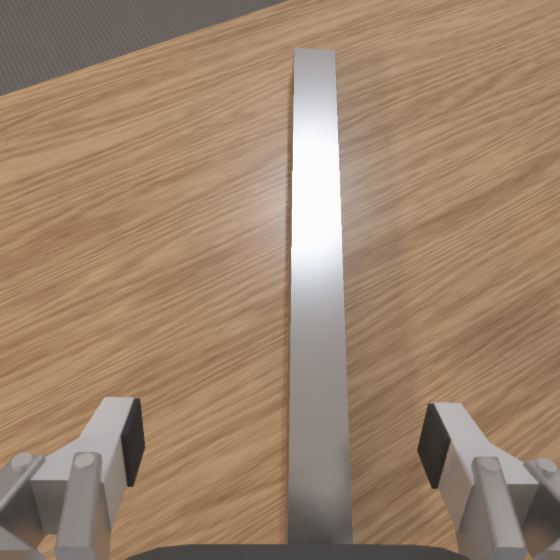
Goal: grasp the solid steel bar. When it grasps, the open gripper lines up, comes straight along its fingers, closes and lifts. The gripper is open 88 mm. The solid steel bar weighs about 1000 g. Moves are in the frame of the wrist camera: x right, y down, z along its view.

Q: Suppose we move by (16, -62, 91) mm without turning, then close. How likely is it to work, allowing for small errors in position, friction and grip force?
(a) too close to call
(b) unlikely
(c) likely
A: c

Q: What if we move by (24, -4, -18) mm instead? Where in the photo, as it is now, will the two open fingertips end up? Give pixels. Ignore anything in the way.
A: (212, 427) and (527, 432)

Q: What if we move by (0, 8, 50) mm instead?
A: (178, 406) and (386, 409)

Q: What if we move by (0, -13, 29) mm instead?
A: (166, 363) and (398, 368)

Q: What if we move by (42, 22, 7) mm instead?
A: (278, 483) and (540, 485)

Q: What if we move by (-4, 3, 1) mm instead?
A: (131, 431) and (408, 434)

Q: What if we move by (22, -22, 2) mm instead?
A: (214, 350) and (487, 356)

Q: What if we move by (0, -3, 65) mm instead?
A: (185, 372) and (378, 375)

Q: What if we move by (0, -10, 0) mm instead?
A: (143, 390) and (421, 395)
